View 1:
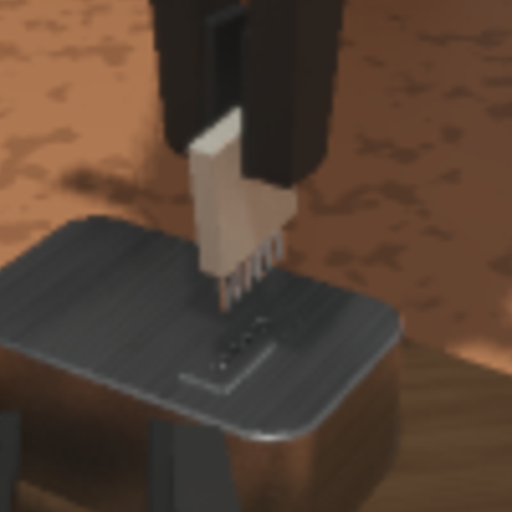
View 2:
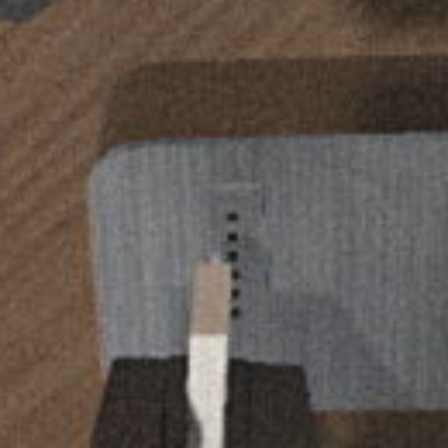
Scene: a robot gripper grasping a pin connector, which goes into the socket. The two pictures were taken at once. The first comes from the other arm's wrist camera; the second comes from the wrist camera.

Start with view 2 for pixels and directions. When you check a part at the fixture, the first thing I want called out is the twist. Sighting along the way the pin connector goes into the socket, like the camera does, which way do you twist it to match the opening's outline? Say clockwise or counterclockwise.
counterclockwise

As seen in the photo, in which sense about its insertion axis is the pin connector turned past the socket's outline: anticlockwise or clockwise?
clockwise

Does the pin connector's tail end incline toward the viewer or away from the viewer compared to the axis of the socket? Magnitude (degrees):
toward, 7 deg

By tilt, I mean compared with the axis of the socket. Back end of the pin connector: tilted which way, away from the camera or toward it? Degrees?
Toward the camera, 7°

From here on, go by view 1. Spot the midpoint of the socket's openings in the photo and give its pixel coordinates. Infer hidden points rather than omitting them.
(241, 343)

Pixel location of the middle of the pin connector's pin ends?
(253, 281)

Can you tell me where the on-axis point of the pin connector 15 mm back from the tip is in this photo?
(245, 186)

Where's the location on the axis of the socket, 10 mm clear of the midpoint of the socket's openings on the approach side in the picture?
(241, 280)

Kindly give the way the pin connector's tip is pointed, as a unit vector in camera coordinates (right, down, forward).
[0.14, 0.78, 0.61]

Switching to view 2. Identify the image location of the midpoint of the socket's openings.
(233, 266)

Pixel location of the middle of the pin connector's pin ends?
(213, 309)

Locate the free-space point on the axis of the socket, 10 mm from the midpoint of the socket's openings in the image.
(232, 309)

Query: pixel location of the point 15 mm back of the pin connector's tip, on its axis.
(208, 368)

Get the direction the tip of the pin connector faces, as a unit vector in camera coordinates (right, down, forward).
[0.05, -0.36, 0.93]

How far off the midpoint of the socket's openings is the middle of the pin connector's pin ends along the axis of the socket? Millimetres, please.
10.7 mm

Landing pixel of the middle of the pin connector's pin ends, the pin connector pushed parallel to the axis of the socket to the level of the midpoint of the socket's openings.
(215, 262)

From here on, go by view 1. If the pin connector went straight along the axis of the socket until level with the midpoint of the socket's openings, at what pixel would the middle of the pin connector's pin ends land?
(252, 349)

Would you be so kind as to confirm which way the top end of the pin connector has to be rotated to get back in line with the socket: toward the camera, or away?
Away
